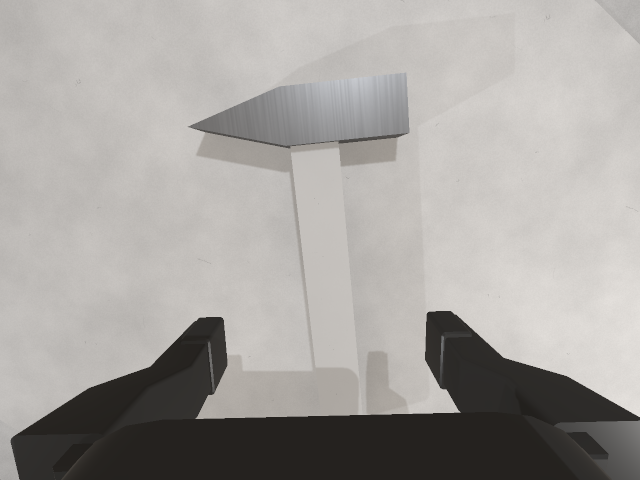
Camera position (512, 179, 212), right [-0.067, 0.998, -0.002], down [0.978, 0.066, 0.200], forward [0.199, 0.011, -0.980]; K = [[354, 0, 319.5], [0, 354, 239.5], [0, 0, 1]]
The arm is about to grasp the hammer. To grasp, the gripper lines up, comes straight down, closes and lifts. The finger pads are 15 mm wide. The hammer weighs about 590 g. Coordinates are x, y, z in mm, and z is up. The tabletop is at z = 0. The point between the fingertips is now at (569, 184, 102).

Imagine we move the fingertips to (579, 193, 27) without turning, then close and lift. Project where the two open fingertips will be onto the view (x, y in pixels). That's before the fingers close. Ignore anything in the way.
(278, 294) and (399, 290)

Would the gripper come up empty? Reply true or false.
true
